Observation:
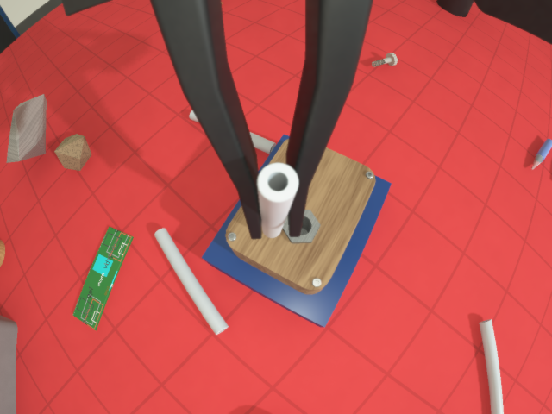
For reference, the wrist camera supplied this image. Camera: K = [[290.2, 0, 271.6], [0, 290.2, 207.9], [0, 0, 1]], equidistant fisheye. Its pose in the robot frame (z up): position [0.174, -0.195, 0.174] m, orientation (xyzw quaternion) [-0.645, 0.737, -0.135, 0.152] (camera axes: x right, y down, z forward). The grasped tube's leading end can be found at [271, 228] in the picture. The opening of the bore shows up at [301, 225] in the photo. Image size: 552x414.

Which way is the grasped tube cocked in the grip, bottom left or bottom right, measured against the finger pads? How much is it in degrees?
Left, 2 degrees
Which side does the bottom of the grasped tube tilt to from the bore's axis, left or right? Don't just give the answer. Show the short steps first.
Bottom at [271, 228]
50 mm back along its center line: [274, 209]
If it were straight, that would be at [265, 183]
The difference has a component of 9.5 px right
At about 2.76 px/mm, that's 9.5 / 2.76 = 3.4 mm
Its upper end leans asin(3.4 / 50) = 4° that way, so its bottom points left
Answer: Left
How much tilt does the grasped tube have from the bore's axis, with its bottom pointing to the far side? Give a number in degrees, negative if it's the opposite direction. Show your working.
If it were straight, the grasped tube would be seen about 20° from end-on
It's seen about 8° from end-on
Its upper end leans 20 - 8 = 12° to the near side, so its bottom points to the far side
Answer: +12
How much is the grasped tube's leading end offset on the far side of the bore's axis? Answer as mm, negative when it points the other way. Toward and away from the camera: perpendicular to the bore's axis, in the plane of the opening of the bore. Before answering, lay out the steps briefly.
Bottom at [271, 228], bore at [301, 225]
Gap along the axis ≈ 2.4 mm
Pushed straight in, it lands at [272, 230]
Its miss has a component of 4.4 px to the near side
Scale that way ≈ 1.77 px/mm
Offset = 4.4 / 1.77 = 2.5 mm
Answer: -2.5
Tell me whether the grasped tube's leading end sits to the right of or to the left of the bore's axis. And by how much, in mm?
Left, 15.5 mm
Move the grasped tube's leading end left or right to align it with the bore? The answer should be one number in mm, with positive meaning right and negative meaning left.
+15.5
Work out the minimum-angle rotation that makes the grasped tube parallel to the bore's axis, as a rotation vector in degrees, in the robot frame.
[-2, 12, 0]
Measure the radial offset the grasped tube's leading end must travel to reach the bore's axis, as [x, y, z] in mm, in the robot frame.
[0.4, -15.7, 0.0]
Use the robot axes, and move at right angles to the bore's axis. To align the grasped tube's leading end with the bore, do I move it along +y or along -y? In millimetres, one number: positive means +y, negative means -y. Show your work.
Move right ≈ 15.5 mm, along [-0.13, -0.99, 0.00]
Move to the far side ≈ 2.5 mm, along [0.99, -0.13, 0.00]
y: 15.5 × -0.99 + 2.5 × -0.13 = -15.7 mm
Answer: -15.7
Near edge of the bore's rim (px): [301, 235]
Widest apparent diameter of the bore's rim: 21 px
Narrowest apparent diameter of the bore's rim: 20 px
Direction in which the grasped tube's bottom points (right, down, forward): [-0.02, 0.20, 0.98]
